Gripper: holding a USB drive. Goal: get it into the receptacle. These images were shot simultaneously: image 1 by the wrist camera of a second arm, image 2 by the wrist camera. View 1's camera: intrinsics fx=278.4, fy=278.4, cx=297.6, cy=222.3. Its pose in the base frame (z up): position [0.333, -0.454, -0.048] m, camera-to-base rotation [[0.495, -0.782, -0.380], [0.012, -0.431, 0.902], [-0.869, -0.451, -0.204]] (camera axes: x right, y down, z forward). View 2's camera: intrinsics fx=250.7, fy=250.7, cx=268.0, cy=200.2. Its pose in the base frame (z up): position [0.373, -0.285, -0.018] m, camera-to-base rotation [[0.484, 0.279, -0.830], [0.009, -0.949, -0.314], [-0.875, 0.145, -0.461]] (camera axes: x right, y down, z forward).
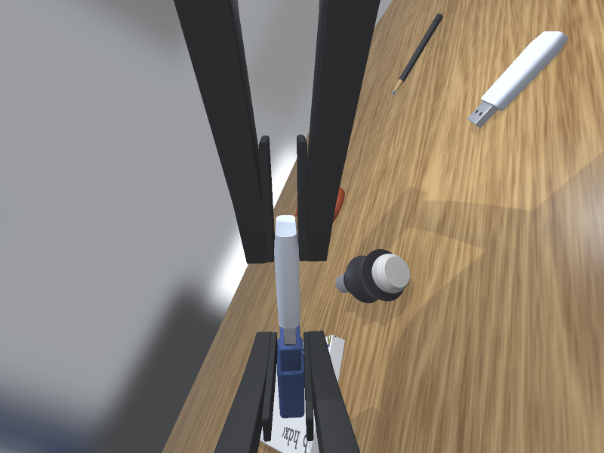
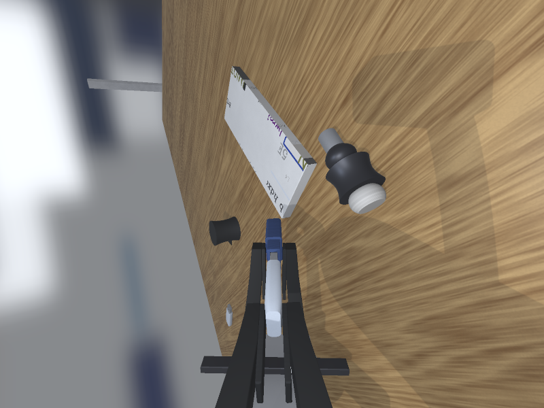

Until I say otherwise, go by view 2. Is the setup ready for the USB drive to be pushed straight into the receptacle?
Yes. It's lined up and straight, so push it straight in.
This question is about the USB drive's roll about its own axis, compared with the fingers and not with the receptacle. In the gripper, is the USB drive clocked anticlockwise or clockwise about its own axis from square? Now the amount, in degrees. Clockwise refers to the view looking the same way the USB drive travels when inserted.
0 degrees
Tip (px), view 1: (289, 332)
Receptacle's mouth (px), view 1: (289, 332)
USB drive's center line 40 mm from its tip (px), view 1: (286, 250)
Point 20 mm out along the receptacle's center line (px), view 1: (288, 295)
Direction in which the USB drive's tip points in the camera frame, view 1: [0.01, 0.88, 0.47]
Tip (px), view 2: (274, 260)
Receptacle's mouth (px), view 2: (274, 260)
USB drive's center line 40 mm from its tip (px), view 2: (273, 307)
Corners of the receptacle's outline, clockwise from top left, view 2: (269, 252), (277, 251), (278, 268), (270, 268)
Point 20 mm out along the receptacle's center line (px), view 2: (274, 280)
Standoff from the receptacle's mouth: 0.2 mm
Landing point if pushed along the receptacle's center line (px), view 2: (274, 260)
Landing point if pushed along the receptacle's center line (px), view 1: (289, 332)
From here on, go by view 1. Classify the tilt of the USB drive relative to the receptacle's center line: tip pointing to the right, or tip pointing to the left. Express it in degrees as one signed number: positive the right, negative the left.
0
